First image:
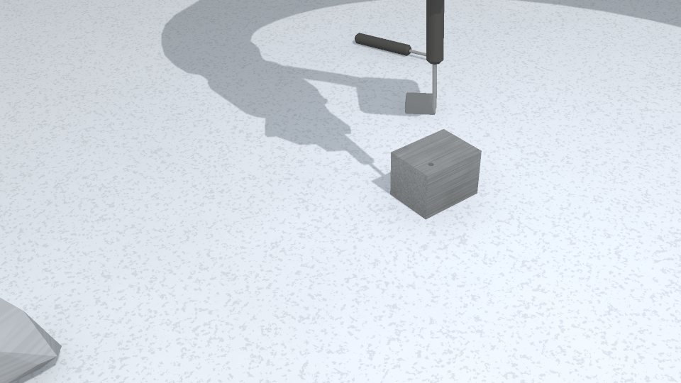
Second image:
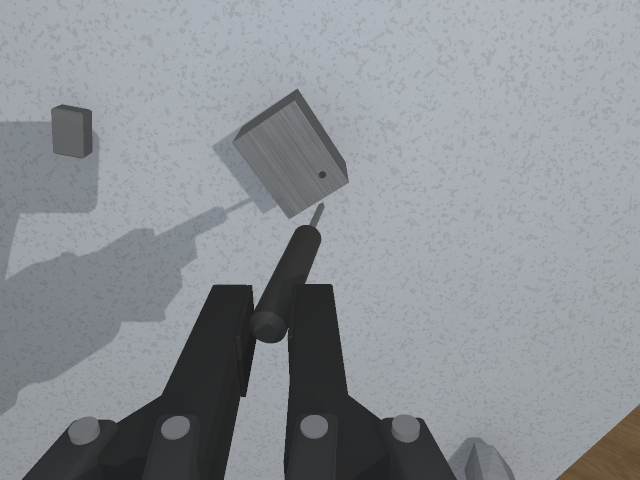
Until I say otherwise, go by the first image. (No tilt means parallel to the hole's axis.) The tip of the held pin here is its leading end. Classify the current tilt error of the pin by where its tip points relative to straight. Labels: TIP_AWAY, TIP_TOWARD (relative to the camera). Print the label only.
TIP_TOWARD
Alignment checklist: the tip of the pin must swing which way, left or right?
left
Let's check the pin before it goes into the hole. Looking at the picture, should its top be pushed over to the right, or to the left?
Right
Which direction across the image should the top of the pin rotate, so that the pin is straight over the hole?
Right
